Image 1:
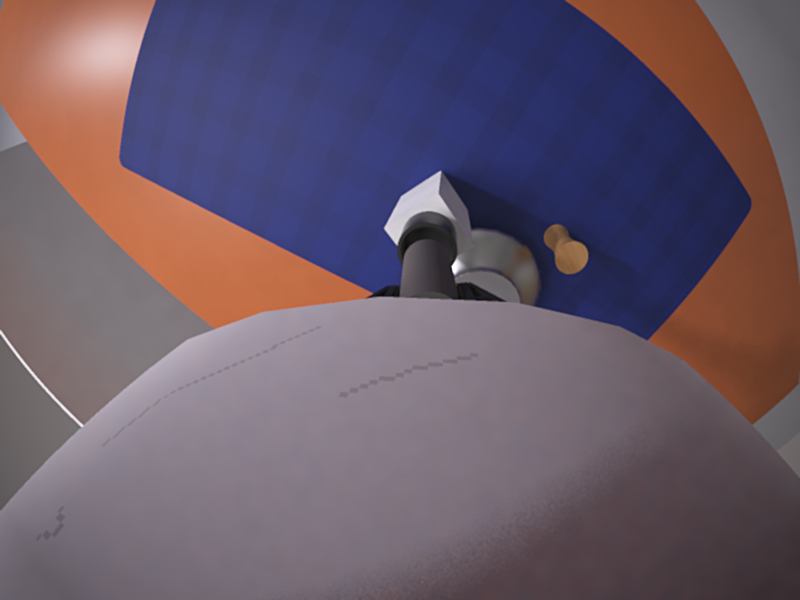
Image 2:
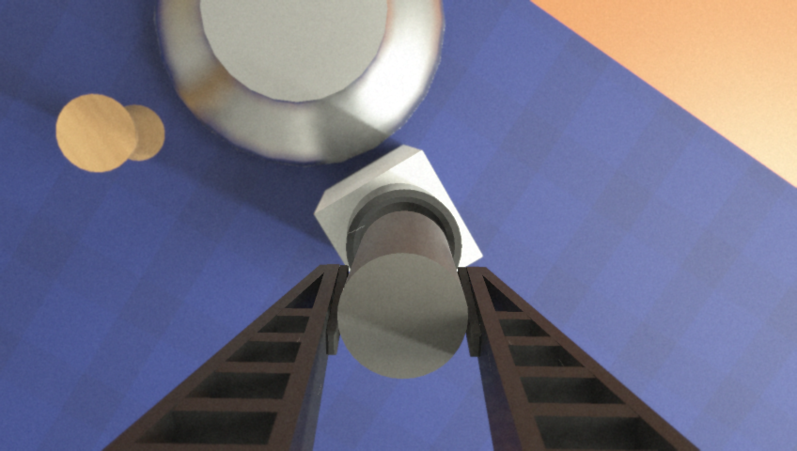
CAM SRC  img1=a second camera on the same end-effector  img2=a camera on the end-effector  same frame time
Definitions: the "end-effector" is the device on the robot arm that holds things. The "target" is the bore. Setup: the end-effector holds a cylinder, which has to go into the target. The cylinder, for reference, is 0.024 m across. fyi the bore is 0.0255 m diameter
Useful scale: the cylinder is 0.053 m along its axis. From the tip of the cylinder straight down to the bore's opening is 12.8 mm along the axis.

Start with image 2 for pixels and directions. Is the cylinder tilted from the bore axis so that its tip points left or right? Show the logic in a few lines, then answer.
Tip at [404, 255]
50 mm back along its center line: [402, 312]
If it were straight, that would be at [423, 306]
The difference has a component of 21.0 px left
At about 5.32 px/mm, that's 21.0 / 5.32 = 3.9 mm
Its rear end leans asin(3.9 / 50) = 4° that way, so its tip points right
Answer: right
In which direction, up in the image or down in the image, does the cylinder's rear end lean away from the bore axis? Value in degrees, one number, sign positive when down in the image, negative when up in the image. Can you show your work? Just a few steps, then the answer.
Tip at [404, 255]
50 mm back along its center line: [402, 312]
If it were straight, that would be at [423, 306]
The difference has a component of 5.4 px down in the image
At about 5.18 px/mm, that's 5.4 / 5.18 = 1.0 mm
Its rear end leans asin(1.0 / 50) = 1° that way, so its tip points up in the image
Answer: 1
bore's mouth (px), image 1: [427, 251]
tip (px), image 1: [427, 261]
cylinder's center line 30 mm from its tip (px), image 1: [428, 290]
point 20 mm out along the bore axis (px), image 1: [424, 267]
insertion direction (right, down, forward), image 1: [0.11, -0.53, 0.84]
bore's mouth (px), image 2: [404, 247]
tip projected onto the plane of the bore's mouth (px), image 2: [400, 247]
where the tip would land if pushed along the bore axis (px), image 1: [428, 251]
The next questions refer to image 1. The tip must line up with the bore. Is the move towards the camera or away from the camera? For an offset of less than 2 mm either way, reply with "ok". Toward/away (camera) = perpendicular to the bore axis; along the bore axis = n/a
ok
